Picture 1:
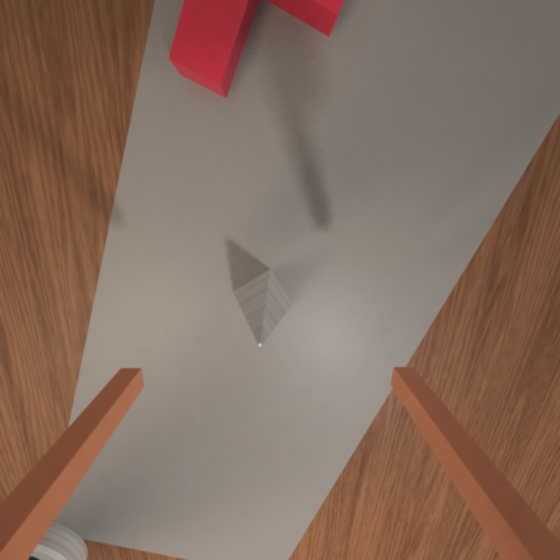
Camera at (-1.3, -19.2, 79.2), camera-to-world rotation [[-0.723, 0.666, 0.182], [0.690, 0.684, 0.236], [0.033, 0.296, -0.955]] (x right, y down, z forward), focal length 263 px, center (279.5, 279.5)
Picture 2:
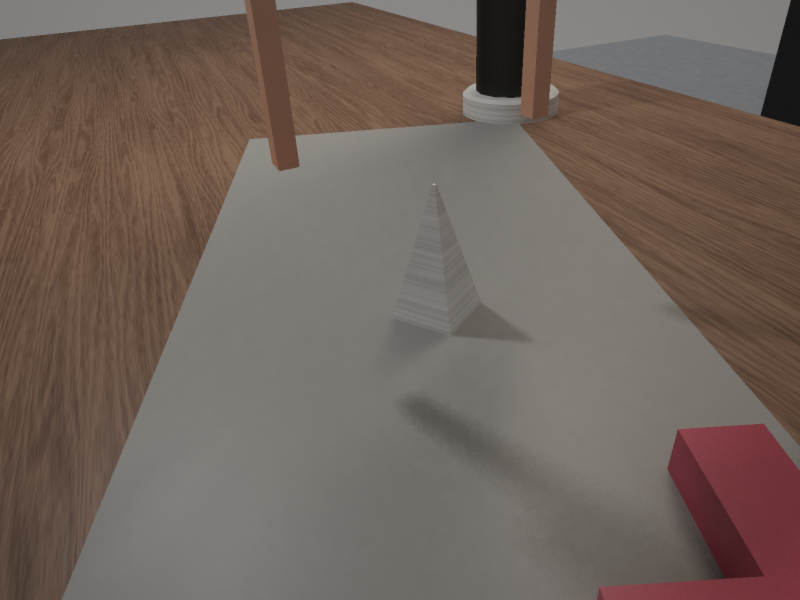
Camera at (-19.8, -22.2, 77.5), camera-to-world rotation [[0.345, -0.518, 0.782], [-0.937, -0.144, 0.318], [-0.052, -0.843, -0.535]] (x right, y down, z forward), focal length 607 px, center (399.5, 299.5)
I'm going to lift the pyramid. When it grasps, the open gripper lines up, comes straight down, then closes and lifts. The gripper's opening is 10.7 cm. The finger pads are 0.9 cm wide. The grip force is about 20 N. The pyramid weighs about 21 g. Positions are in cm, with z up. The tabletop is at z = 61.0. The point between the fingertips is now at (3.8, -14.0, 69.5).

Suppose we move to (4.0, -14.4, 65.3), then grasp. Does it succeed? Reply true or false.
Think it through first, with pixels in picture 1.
Open fingertips: (169, 325) and (353, 326)
Their height above the table: 4.3 cm
Way in: clear.
The fingers overlap it by 2.3 cm from their tips.
Width at the pads: 1.5 cm
Once gripped, the pads press on it about 20° from head-on.
Weight: about 21 g
Center of mass: (262, 307), 0.1 cm horizontally from the middle of where it's gripped
The pads can hold that.
Answer: true
